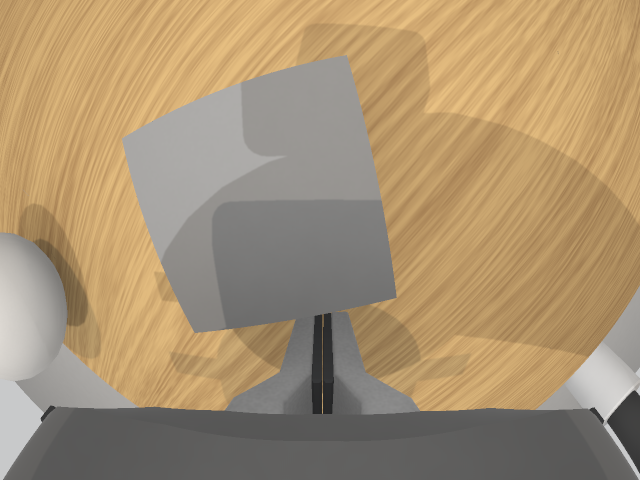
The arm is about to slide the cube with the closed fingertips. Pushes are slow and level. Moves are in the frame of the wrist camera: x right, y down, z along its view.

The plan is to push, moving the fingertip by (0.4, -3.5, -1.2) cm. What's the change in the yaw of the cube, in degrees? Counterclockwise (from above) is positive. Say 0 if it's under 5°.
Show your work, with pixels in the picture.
The push goes from (322, 344) to (340, 223).
In the picture, it goes mostly up.
The center of mass is at (273, 194).
The push's line passes right of the center of mass.
Pushing up, right of the center of mass, turns it counterclockwise.
Answer: 19

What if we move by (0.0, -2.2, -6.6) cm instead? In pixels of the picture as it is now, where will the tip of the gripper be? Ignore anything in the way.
(342, 460)
